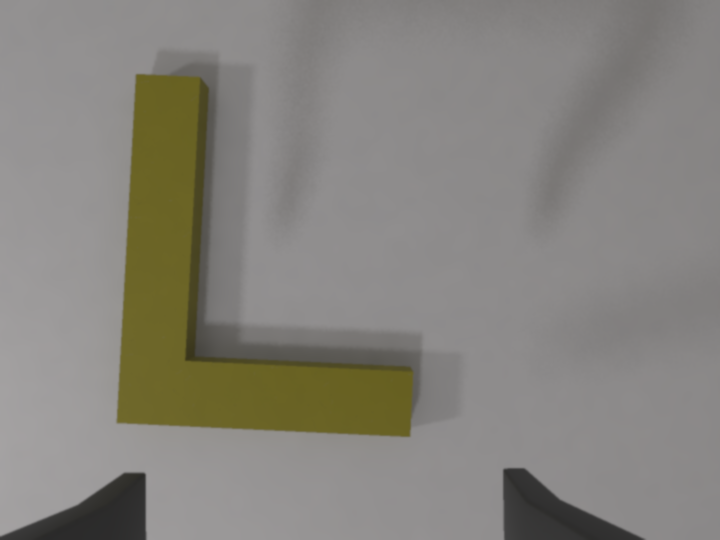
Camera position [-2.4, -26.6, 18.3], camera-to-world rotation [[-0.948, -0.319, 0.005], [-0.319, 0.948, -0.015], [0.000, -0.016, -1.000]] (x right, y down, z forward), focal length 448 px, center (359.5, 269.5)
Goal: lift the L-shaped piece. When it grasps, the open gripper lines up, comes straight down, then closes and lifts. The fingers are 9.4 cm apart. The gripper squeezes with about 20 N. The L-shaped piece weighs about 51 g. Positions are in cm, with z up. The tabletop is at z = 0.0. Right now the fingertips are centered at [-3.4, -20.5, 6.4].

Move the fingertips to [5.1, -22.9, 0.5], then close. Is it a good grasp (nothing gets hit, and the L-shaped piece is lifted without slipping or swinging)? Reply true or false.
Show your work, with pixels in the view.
Open fingertips: [32, 306] and [269, 303]
Their height above the table: 0.5 cm
Way in: clear.
The fingers overlap it by 0.5 cm from their tips.
Width at the pads: 2.5 cm
Once gripped, the pads press on it head-on.
Weight: about 51 g
Center of mass: [217, 307], 2.2 cm horizontally from the middle of where it's gripped
The pads can hold that.
Answer: true
